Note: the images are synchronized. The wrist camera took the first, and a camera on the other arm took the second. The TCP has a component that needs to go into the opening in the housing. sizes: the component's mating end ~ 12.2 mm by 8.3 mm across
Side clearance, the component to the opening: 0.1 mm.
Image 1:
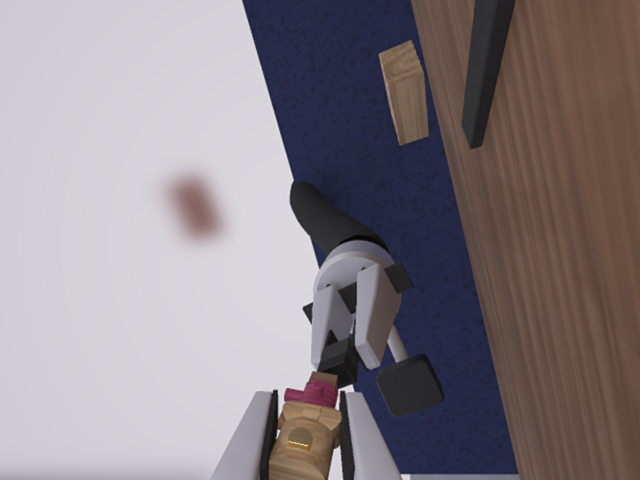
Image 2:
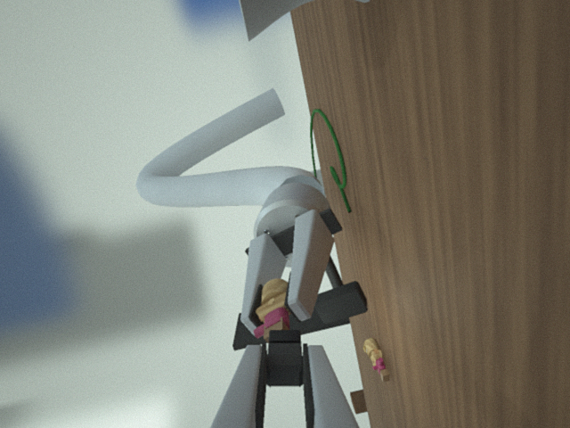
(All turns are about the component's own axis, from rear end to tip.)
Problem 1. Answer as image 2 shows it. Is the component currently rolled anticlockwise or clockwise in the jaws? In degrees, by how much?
0°
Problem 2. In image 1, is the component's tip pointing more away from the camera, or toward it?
away
